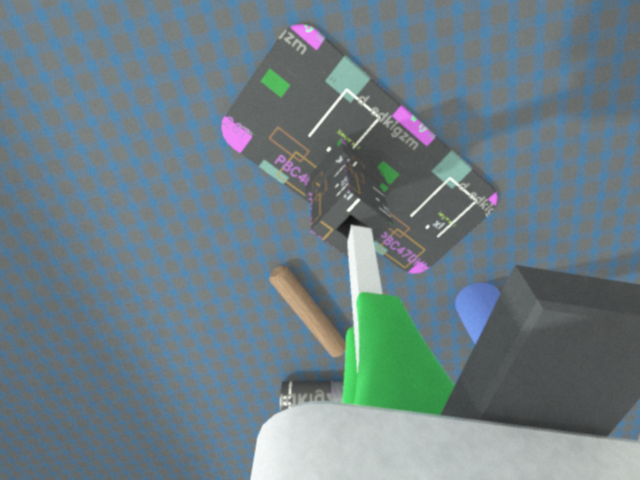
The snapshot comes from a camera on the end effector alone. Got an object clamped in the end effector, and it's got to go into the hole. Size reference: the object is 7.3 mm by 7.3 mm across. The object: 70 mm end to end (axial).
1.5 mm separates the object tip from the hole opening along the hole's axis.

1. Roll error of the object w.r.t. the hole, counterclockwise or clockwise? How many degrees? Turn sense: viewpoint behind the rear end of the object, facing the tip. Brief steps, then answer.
Across its tip, its midline runs from [350, 233] to [367, 236]
Matched to the hole, that would run from [352, 230] to [365, 239]
So it's rolled about 29° counterclockwise
Final answer: 29 degrees counterclockwise
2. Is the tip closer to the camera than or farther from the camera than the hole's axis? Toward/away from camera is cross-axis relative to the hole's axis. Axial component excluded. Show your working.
Tip at [359, 234], hole at [351, 228]
Gap along the axis ≈ 1.5 mm
Pushed straight in, it lands at [358, 232]
Its miss has a component of 5.7 px farther from the camera
Scale that way ≈ 2.31 px/mm
Offset = 5.7 / 2.31 = 2.5 mm
Final answer: farther
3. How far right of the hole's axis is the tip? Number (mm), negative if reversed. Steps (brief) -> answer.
Tip at [359, 234], hole at [351, 228]
Gap along the axis ≈ 1.5 mm
Pushed straight in, it lands at [358, 232]
Its miss has a component of 6.5 px right
Scale that way ≈ 2.67 px/mm
Offset = 6.5 / 2.67 = 2.4 mm
Final answer: 2.4
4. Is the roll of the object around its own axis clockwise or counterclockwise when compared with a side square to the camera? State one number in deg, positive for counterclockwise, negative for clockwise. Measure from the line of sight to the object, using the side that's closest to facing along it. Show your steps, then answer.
Across its tip, its midline runs from [350, 233] to [367, 236]
Square to the camera, that would run from [350, 235] to [367, 233]
So it's rolled about 19° clockwise
Final answer: -19
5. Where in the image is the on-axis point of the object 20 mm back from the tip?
[363, 265]
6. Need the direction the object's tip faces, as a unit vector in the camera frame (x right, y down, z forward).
[0.01, -0.52, 0.85]
